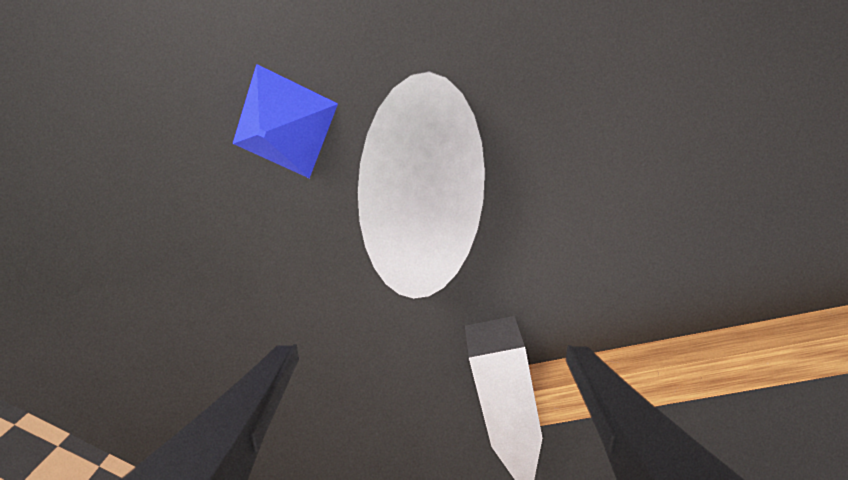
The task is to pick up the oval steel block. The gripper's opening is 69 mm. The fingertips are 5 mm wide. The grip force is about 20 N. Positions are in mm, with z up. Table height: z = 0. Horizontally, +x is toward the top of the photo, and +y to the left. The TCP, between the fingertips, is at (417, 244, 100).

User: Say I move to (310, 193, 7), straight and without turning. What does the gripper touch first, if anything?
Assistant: The hammer

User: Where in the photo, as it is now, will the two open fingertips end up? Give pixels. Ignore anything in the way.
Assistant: (458, 406) and (583, 407)

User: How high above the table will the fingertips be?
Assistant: 7 mm

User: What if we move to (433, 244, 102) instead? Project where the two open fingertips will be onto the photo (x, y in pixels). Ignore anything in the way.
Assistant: (287, 302) and (578, 303)

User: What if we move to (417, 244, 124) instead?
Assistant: (264, 423) and (600, 426)

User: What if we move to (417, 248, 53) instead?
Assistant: (323, 270) and (514, 270)

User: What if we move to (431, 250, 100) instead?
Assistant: (268, 304) and (549, 305)

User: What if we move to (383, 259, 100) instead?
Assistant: (259, 448) and (497, 450)

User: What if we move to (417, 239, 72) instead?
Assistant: (338, 297) and (554, 297)

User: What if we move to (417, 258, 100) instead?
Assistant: (241, 351) and (508, 352)

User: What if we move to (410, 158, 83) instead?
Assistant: (601, 339) and (835, 340)
